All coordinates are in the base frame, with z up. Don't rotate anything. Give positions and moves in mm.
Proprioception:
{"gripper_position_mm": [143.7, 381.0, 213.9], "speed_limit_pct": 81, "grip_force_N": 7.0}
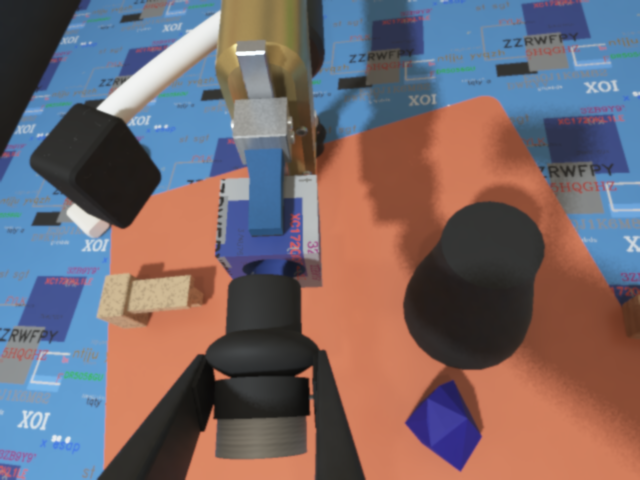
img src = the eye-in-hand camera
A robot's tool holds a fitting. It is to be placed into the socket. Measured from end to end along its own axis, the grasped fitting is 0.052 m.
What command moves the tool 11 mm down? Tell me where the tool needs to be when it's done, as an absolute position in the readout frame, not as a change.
[143.7, 381.0, 202.9]
